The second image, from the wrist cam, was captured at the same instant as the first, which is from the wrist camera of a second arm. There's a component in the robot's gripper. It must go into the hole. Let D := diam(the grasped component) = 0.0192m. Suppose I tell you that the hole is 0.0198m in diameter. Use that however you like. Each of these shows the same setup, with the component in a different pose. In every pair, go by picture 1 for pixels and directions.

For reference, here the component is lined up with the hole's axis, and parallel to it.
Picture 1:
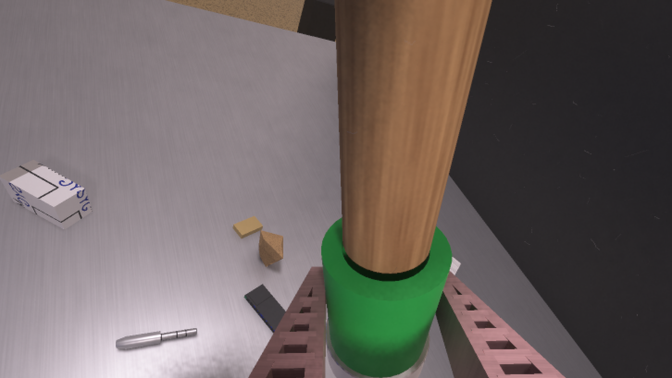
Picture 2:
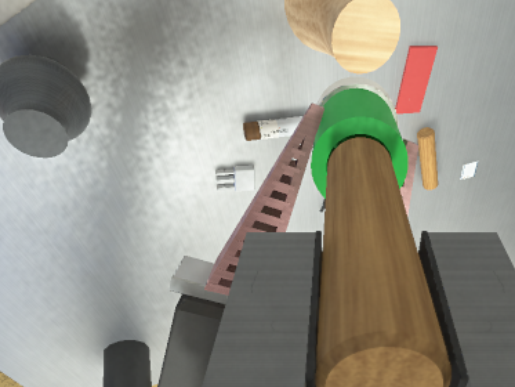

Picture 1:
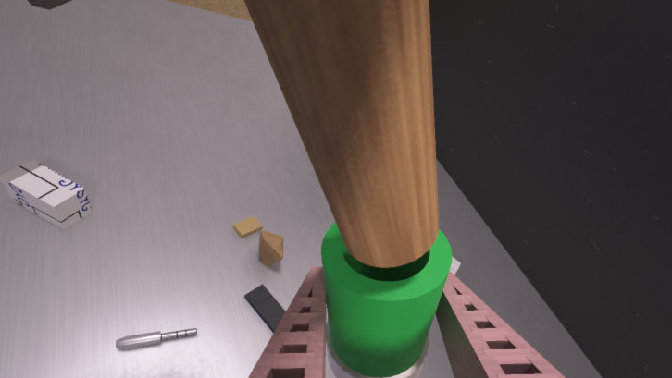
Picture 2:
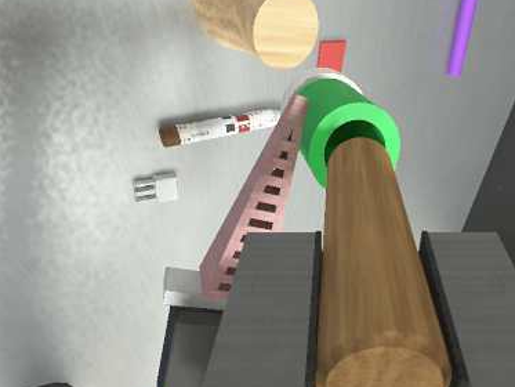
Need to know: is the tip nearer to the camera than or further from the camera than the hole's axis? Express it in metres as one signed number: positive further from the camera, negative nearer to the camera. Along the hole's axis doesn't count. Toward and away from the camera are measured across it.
-0.0023
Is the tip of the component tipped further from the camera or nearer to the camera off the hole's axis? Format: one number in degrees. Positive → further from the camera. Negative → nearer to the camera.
8
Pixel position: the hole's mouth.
(385, 246)
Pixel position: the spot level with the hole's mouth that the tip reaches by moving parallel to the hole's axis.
(387, 254)
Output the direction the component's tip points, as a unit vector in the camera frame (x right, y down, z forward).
[0.27, 0.62, 0.74]

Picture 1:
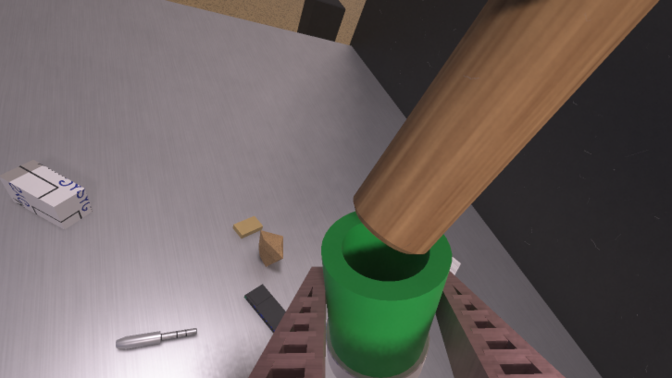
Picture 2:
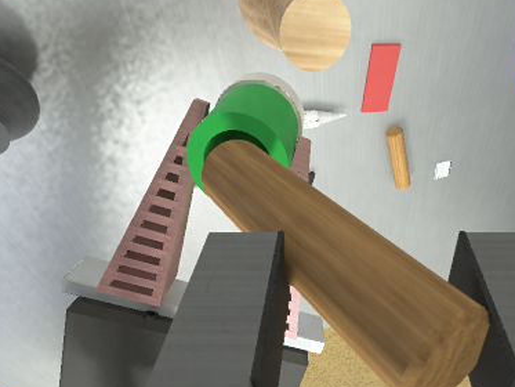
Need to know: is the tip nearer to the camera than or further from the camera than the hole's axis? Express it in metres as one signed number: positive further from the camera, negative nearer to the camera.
0.0000
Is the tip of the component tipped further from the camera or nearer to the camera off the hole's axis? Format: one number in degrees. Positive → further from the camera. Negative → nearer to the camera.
-18
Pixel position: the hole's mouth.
(385, 246)
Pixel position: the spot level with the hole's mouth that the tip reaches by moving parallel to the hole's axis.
(385, 247)
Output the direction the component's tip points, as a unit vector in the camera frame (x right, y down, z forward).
[-0.52, 0.72, 0.46]

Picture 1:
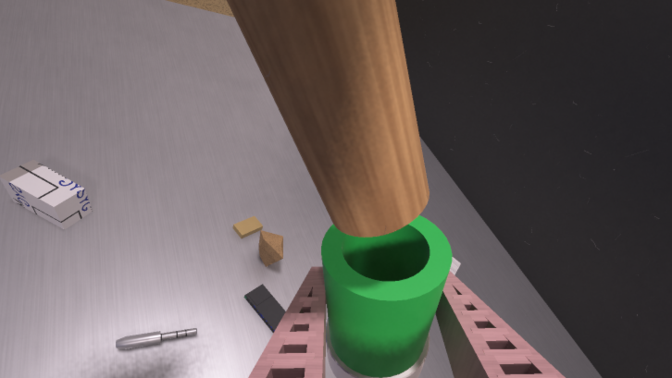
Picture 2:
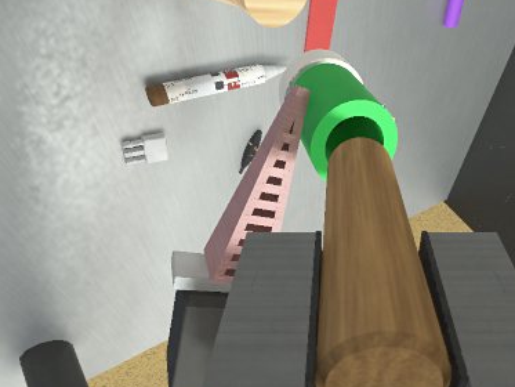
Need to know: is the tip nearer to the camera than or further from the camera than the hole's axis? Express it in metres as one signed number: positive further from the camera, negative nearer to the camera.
-0.0018
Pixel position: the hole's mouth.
(385, 246)
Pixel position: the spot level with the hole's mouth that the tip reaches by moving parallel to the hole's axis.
(376, 251)
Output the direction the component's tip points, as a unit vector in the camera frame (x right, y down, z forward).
[0.33, 0.68, 0.65]

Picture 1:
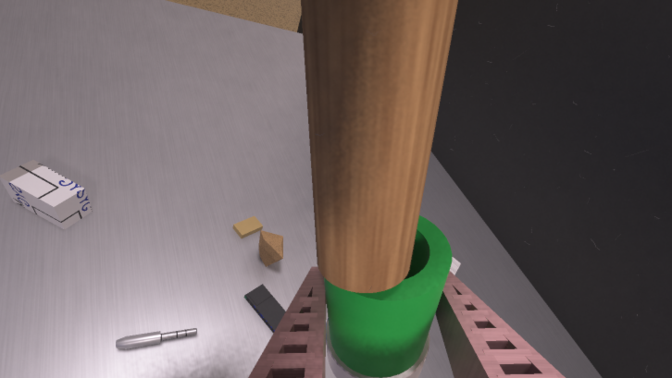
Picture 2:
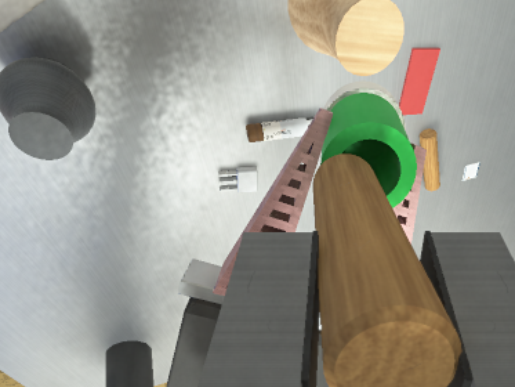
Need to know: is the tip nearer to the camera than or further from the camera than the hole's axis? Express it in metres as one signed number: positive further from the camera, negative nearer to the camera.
-0.0067
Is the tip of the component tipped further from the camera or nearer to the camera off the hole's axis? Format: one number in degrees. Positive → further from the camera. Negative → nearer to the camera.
-7
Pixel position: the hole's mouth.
(385, 246)
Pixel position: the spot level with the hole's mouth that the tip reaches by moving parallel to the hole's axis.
(362, 267)
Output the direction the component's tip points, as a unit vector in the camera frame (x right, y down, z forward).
[0.00, 0.79, 0.61]

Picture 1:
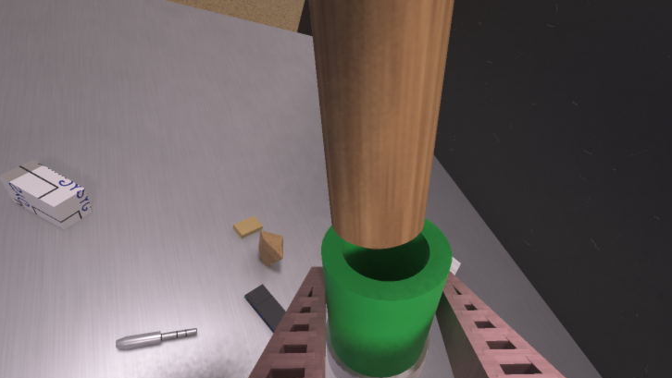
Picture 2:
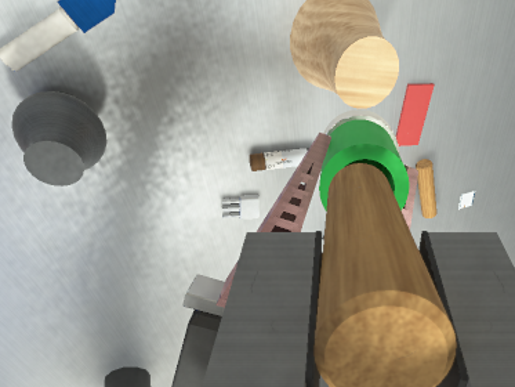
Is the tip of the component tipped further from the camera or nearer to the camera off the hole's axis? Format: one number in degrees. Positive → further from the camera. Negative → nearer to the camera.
-4
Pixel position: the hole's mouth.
(385, 246)
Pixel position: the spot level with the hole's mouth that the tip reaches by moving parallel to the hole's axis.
(375, 246)
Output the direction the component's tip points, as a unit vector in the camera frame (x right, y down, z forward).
[0.07, 0.77, 0.64]
